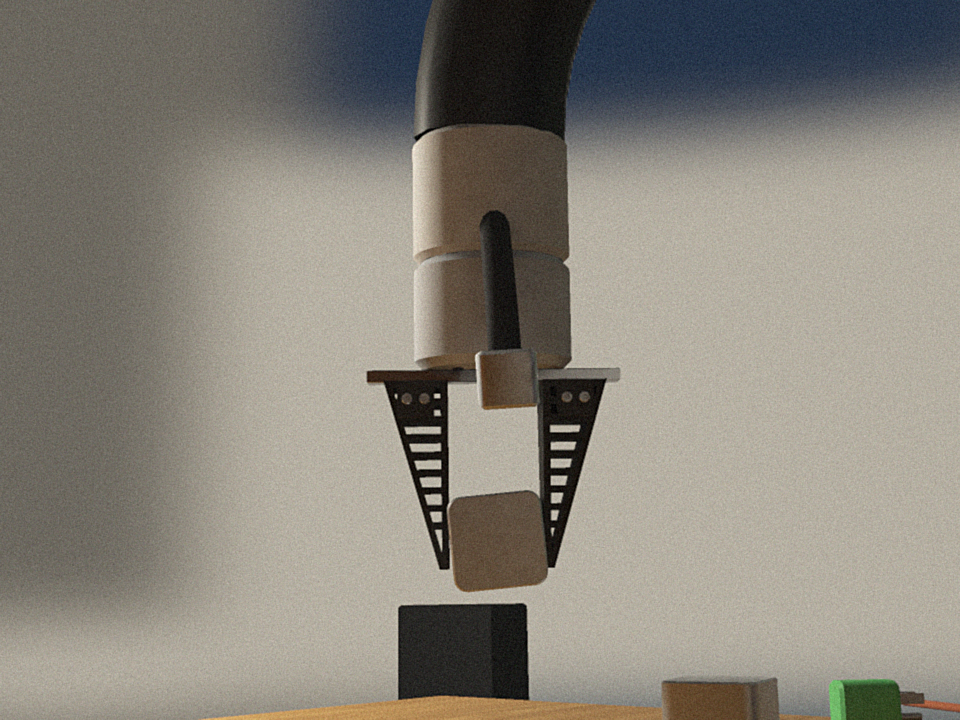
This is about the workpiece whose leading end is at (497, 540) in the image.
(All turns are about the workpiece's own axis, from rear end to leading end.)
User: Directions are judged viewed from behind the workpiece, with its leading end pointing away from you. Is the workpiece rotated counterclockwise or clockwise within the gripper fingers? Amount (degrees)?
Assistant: 5 degrees clockwise
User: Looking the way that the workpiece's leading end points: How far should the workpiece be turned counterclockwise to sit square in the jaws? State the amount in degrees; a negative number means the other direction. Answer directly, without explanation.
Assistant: 5
